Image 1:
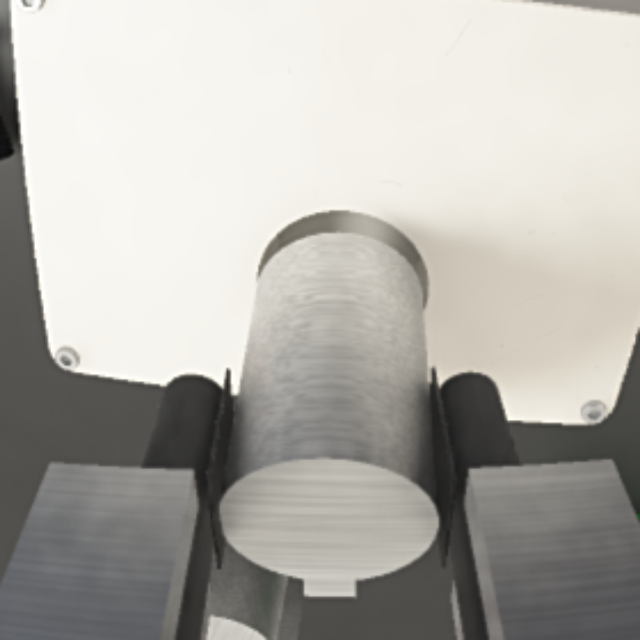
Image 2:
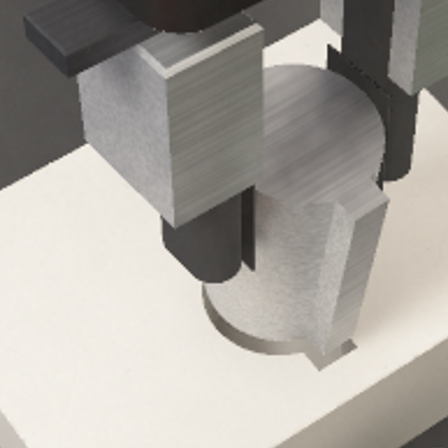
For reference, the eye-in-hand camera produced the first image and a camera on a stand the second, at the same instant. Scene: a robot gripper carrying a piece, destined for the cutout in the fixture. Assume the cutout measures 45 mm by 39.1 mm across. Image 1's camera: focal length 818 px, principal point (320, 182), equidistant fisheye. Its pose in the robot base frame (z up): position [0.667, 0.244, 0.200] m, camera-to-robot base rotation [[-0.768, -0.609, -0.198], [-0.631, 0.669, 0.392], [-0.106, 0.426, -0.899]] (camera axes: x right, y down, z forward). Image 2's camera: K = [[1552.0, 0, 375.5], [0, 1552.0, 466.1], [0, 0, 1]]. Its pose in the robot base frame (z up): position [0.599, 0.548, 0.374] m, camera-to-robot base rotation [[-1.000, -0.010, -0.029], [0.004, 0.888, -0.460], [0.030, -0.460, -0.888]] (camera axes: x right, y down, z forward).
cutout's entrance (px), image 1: (342, 287)
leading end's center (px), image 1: (338, 300)
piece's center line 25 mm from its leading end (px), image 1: (335, 381)
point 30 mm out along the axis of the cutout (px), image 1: (329, 369)
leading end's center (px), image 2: (277, 276)
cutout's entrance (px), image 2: (279, 289)
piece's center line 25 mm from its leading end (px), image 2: (286, 221)
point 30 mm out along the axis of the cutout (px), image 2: (276, 218)
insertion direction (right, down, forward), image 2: [-0.03, 0.46, 0.89]
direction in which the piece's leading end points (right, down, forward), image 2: [-0.14, 0.41, 0.90]
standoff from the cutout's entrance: 6 mm
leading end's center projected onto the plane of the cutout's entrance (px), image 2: (278, 289)
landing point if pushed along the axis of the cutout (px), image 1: (341, 286)
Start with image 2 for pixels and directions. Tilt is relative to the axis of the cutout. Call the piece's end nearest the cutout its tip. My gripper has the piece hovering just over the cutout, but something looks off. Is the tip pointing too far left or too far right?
Too far left.
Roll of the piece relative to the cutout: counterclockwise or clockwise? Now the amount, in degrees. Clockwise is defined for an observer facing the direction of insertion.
counterclockwise, 4°
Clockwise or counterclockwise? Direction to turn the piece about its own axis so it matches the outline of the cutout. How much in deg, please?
clockwise, 4°
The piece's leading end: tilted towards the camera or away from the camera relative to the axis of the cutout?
away
